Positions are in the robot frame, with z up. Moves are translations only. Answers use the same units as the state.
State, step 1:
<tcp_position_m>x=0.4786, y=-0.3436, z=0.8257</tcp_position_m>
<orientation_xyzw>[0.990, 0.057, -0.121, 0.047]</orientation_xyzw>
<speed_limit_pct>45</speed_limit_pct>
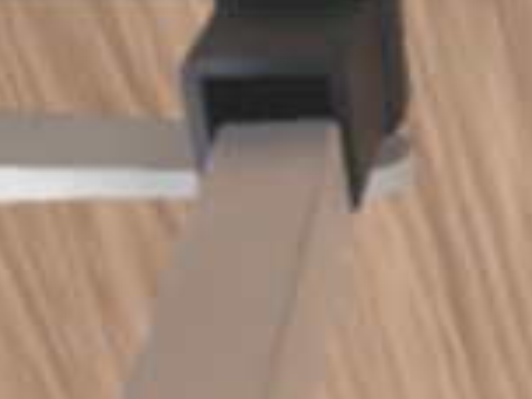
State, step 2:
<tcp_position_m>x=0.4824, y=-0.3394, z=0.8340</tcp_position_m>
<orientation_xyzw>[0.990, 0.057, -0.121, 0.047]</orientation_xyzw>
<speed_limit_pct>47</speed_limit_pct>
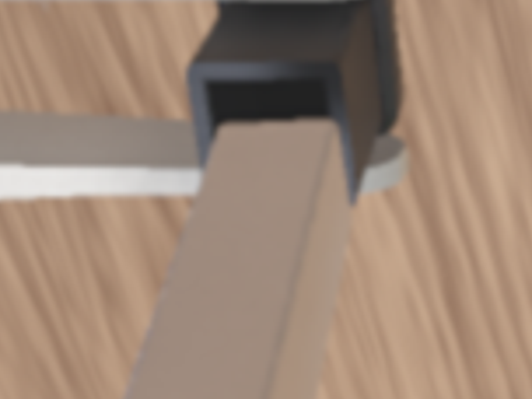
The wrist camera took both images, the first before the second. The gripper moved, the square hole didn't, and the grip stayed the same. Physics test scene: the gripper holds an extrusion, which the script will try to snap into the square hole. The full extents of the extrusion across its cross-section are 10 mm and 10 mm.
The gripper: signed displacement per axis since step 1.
x=0.0038, y=0.0042, z=0.0083
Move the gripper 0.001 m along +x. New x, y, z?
x=0.4834, y=-0.3394, z=0.8340
